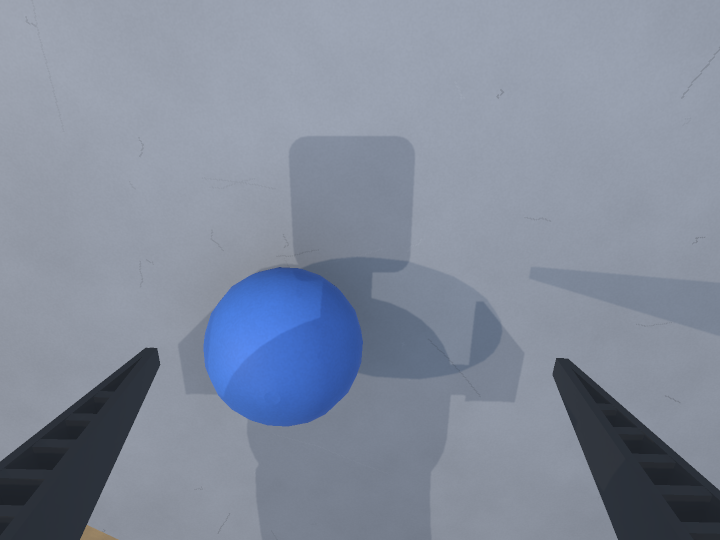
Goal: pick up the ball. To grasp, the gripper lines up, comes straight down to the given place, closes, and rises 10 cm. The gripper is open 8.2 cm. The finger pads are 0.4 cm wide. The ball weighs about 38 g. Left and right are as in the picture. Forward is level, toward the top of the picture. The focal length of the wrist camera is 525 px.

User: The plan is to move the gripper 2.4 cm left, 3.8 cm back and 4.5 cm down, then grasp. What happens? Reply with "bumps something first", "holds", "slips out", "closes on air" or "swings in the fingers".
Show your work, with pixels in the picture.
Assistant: Open fingertips: (153, 366) and (412, 372)
Their height above the table: 2.9 cm
Way in: clear.
The fingers overlap it by 2.0 cm from their tips.
Width at the pads: 4.7 cm
Once gripped, the pads press on it about 15° from head-on.
Weight: about 38 g
Center of mass: (284, 345), 0.6 cm horizontally from the middle of where it's gripped
The pads can hold that.
Answer: holds

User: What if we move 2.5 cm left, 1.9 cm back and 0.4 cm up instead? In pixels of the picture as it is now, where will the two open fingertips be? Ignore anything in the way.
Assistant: (55, 437) and (432, 447)
